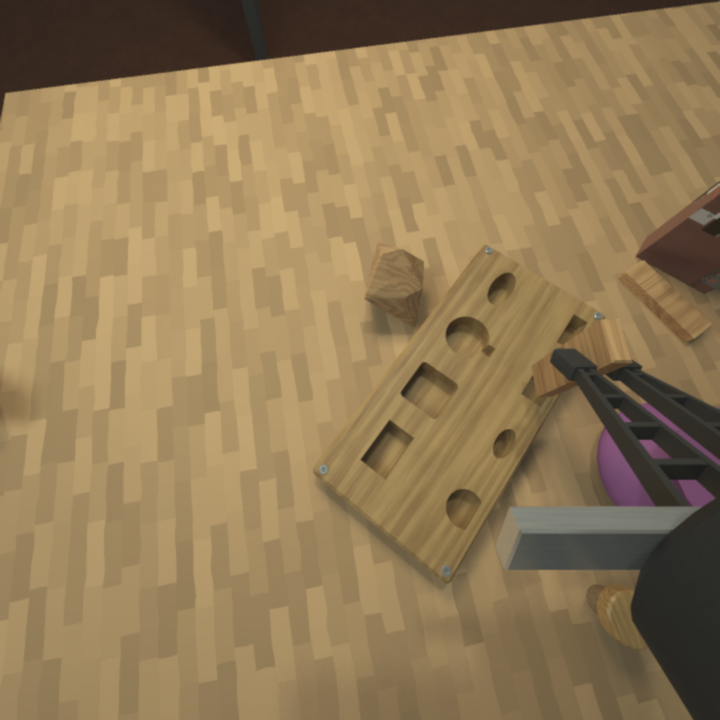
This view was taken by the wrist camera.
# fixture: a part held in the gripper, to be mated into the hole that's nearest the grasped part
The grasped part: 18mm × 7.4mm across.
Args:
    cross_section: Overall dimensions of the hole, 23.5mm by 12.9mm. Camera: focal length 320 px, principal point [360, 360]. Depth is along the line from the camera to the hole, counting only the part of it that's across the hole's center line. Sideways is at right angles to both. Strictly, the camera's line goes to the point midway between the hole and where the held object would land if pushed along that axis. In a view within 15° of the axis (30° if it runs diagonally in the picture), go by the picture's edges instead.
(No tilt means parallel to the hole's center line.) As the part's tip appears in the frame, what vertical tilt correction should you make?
Tip tilted up
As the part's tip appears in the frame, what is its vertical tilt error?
Tip tilted down
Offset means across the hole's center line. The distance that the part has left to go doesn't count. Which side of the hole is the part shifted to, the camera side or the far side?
The camera side, 7 mm.
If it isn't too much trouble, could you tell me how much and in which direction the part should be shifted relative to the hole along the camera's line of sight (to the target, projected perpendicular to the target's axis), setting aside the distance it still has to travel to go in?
7 mm away from the camera
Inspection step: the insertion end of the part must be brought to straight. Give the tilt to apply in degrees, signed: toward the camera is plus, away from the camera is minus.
2°
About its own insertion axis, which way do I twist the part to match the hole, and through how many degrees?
Clockwise, through 37 degrees.
